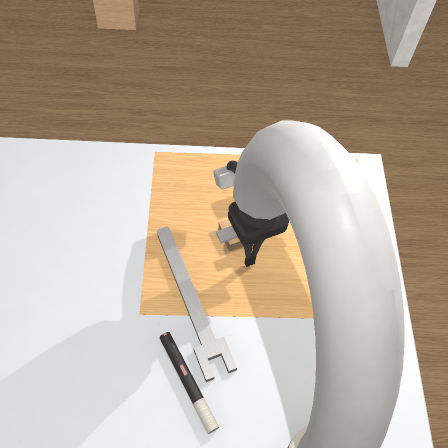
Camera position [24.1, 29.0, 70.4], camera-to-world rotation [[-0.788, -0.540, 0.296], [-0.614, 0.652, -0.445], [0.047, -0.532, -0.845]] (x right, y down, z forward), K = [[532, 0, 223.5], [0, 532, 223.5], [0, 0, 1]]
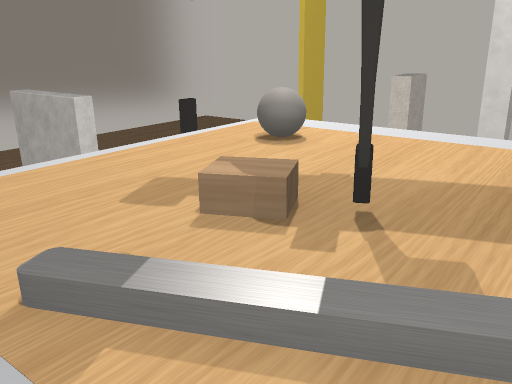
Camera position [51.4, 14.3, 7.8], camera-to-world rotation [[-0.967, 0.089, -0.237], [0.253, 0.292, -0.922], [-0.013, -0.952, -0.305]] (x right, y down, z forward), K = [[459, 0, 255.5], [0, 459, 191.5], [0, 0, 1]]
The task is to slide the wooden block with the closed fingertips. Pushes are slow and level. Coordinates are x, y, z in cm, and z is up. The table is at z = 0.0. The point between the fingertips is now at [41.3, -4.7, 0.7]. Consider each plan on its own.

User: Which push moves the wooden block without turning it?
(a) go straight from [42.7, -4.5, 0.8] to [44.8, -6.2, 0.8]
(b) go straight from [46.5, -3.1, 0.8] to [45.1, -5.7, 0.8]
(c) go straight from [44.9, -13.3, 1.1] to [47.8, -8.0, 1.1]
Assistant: (a)

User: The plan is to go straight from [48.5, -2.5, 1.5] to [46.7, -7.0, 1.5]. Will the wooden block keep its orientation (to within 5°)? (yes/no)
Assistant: no

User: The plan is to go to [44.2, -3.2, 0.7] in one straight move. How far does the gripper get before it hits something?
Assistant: All the way

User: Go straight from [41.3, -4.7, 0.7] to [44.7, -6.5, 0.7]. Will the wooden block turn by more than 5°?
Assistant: No.

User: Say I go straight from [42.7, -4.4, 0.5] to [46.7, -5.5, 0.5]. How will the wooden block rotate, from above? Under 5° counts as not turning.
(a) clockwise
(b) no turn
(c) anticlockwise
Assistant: a

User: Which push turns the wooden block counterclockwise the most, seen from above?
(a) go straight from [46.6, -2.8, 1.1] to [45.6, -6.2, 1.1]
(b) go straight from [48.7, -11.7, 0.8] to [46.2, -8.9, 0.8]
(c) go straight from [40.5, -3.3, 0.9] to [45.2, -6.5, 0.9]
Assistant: (a)
